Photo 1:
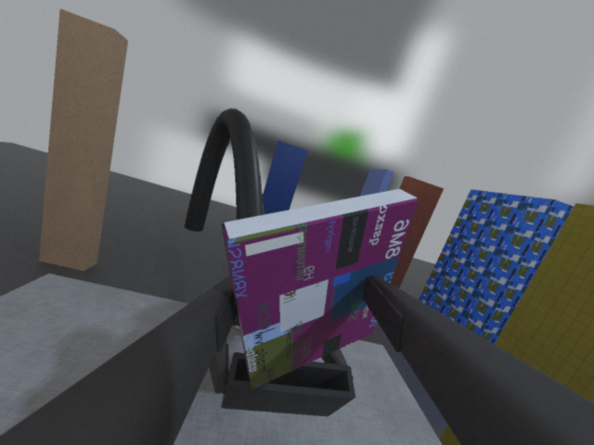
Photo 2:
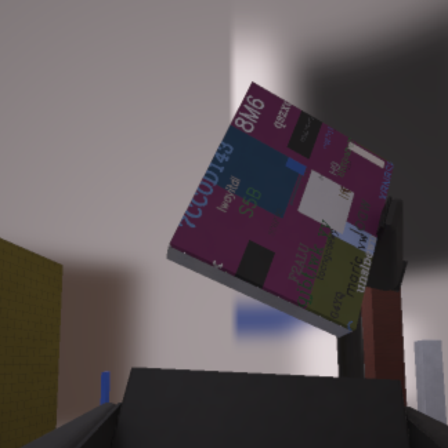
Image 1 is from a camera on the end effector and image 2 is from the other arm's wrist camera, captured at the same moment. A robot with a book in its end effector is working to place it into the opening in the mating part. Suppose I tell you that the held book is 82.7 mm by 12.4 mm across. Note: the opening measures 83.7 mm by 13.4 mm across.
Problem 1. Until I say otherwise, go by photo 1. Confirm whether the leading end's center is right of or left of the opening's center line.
Right

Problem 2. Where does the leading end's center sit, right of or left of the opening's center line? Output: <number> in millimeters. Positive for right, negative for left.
2

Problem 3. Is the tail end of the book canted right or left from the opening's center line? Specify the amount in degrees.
14° left

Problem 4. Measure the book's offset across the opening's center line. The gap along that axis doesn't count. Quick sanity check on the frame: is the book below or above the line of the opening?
Above

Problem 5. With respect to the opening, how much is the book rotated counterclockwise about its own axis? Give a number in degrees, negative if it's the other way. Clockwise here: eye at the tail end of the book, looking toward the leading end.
23

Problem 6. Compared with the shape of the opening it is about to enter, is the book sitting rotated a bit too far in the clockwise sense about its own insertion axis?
No

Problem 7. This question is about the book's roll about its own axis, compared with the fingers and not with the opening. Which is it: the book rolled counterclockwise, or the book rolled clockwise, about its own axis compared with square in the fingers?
Counterclockwise

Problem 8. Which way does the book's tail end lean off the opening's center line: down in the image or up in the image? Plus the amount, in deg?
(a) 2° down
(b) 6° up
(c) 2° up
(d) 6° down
b

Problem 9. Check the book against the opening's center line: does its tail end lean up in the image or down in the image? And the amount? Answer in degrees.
6° up
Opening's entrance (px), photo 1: (294, 375)
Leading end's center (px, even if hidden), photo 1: (314, 349)
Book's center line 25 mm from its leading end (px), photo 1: (316, 325)
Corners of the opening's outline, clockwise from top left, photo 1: (238, 358), (346, 370), (349, 391), (233, 380)
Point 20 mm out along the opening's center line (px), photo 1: (302, 364)
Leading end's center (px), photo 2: (261, 296)
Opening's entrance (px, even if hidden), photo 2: (262, 384)
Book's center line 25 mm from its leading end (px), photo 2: (279, 248)
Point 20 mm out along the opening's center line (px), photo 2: (265, 336)
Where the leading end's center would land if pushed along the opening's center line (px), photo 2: (255, 382)
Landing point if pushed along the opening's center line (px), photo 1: (297, 371)
